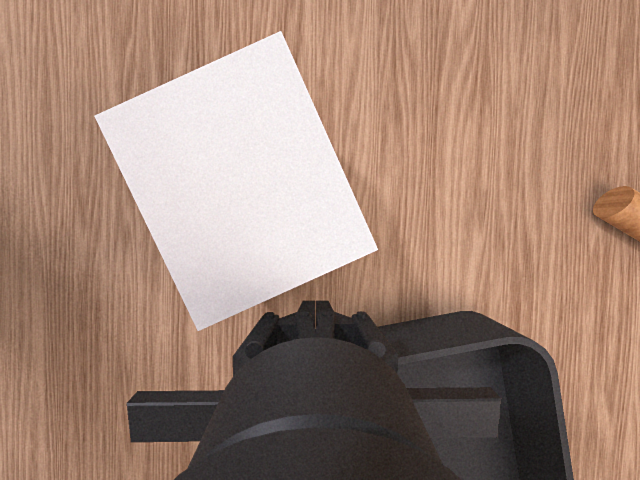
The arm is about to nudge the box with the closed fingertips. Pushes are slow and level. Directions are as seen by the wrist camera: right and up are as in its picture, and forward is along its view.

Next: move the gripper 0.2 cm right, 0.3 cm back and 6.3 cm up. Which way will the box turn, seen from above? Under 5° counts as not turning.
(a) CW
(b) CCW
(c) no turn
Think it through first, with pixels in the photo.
The push goes from [315, 319] to [319, 199].
In the photo, it goes mostly up.
The center of mass is at [259, 196].
The push's line passes right of the center of mass.
Pushing up, right of the center of mass, turns it counterclockwise.
Answer: b

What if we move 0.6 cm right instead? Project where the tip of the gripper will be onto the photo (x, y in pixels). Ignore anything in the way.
[327, 319]

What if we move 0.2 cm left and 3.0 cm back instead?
[310, 339]
